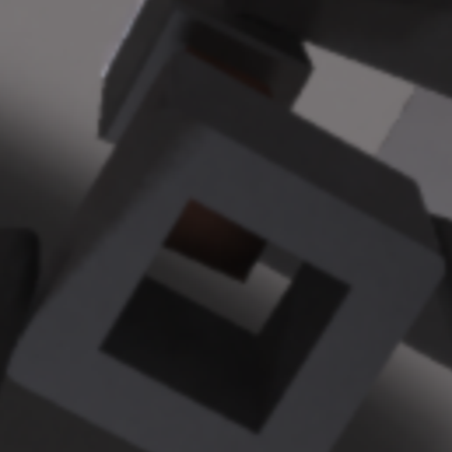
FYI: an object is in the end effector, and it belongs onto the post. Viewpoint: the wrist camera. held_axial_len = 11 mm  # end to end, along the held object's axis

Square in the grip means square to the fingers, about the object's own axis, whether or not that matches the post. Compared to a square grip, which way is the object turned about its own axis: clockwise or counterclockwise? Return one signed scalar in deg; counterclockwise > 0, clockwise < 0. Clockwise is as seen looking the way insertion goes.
-31
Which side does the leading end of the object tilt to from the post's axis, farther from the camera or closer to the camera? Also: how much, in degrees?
Farther, 1°
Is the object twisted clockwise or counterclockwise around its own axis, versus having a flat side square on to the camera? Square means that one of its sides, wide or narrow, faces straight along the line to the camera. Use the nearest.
Clockwise
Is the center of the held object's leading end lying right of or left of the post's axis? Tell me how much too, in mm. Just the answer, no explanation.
Right, 0.3 mm
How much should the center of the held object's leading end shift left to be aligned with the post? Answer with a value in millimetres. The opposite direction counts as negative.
0.3
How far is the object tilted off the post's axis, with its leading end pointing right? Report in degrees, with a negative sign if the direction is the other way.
5
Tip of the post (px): [221, 212]
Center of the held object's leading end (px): [228, 232]
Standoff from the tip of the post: 2.5 mm
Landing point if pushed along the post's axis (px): [226, 216]
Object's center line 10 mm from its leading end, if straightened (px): [239, 307]
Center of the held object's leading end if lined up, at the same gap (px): [223, 228]
